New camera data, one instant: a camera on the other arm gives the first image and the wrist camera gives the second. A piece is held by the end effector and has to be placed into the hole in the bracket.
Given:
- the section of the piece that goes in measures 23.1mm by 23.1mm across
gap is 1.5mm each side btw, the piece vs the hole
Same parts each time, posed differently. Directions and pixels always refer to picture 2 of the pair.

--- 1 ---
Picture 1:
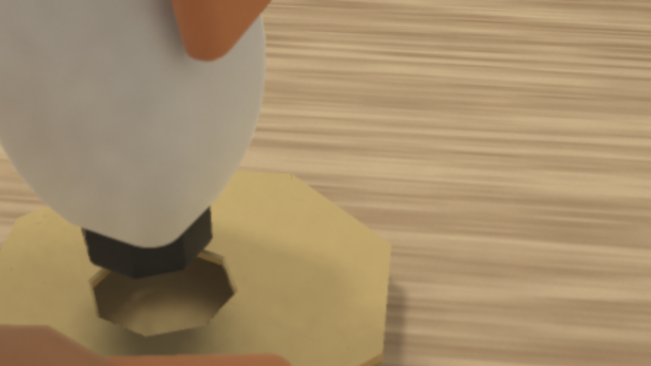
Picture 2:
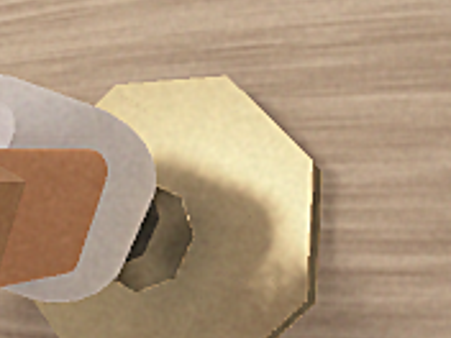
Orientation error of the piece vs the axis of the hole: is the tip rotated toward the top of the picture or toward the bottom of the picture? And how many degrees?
0°
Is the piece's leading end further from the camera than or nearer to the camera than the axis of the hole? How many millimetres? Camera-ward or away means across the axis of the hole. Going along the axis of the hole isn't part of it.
3.3 mm further
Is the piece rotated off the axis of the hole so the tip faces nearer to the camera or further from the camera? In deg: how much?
0°
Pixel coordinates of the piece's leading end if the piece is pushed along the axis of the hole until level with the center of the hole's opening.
[131, 225]
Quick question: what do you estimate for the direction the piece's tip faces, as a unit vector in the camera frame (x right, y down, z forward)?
[0.46, 0.24, 0.86]

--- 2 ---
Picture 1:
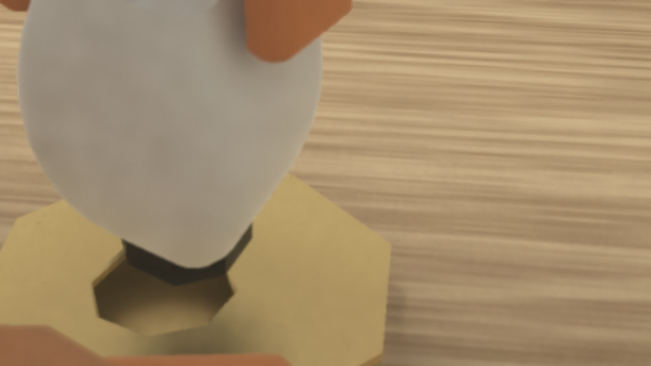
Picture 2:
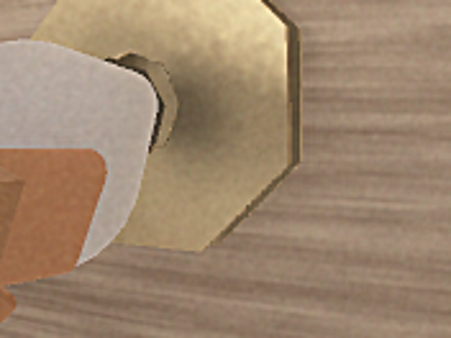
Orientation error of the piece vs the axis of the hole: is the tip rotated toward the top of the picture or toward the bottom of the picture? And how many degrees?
14° up
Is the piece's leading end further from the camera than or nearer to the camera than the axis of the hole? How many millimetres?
5.3 mm nearer
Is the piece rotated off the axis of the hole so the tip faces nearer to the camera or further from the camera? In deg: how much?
4° further
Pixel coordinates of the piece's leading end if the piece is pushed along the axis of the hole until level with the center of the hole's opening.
[147, 106]
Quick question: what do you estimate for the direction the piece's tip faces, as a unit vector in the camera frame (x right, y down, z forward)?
[0.46, -0.33, 0.83]
